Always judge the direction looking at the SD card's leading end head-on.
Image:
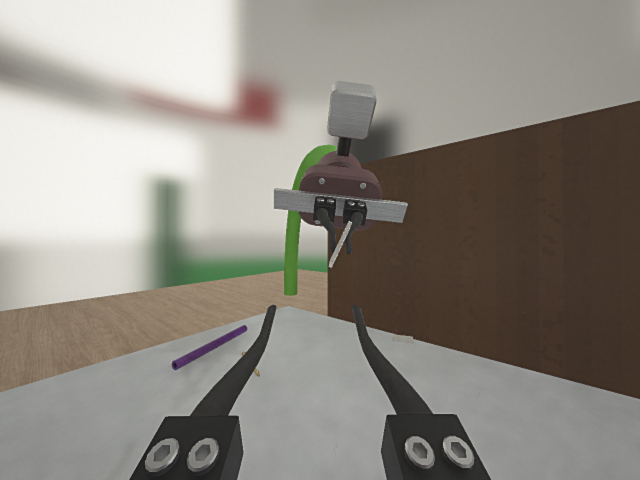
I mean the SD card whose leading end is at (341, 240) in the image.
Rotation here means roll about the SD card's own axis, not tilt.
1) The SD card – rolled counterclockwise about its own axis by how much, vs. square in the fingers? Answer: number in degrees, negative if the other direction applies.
-20
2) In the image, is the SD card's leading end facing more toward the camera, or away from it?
toward
